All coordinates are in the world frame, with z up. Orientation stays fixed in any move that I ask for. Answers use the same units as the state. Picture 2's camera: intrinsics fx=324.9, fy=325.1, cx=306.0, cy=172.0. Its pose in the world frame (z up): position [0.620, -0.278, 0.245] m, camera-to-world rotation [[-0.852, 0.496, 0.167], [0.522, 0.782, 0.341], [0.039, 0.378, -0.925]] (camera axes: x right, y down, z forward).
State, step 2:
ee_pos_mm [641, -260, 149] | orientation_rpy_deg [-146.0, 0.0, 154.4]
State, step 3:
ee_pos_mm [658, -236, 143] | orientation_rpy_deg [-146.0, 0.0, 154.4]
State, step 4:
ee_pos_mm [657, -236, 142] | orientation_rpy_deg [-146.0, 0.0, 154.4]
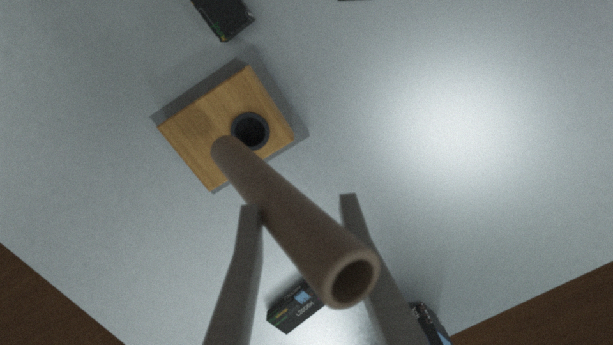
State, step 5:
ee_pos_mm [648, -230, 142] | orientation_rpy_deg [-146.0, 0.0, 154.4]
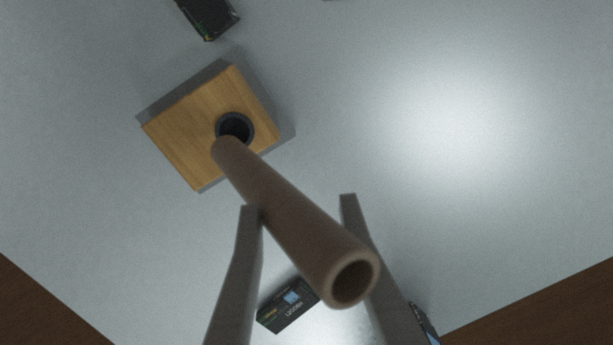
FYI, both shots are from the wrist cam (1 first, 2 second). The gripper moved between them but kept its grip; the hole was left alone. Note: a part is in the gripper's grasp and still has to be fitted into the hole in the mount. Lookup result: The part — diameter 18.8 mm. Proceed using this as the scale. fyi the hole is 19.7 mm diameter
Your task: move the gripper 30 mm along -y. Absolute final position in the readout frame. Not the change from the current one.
[648, -260, 142]

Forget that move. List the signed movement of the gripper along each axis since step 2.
[7, 30, -7]

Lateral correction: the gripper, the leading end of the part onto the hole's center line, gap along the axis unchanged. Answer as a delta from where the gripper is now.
[-2, -3, 0]
